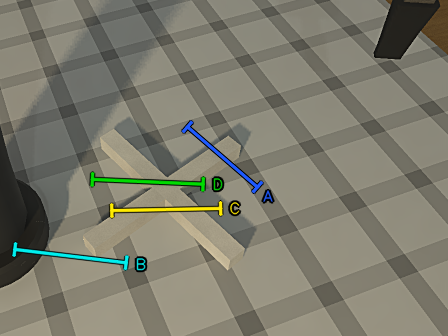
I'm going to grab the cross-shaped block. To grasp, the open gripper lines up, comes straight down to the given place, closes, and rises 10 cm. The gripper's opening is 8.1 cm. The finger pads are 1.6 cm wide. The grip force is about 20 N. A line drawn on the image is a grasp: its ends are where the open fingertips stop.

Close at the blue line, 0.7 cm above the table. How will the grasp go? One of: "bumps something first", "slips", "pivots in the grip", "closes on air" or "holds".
holds
